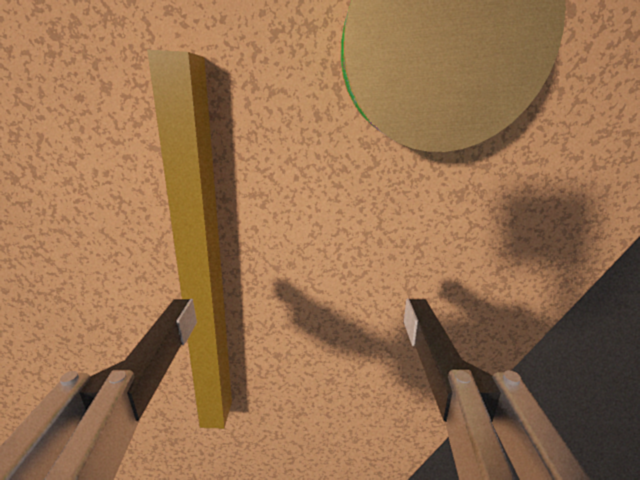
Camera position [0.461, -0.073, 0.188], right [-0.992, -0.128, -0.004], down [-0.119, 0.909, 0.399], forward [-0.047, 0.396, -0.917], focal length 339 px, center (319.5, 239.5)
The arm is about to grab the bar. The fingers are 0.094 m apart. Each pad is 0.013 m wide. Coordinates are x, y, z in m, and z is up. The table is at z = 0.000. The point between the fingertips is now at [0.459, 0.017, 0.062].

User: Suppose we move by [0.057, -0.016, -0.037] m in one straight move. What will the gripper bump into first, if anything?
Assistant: Nothing

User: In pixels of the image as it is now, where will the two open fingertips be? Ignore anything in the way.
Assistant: [108, 232] and [289, 231]

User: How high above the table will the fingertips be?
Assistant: 0.025 m

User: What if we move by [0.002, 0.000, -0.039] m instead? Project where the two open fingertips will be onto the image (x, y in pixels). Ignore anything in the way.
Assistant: [215, 268] and [385, 268]

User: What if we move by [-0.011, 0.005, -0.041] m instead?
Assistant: [238, 277] and [404, 277]

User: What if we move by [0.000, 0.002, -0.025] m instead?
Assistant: [211, 286] and [393, 285]
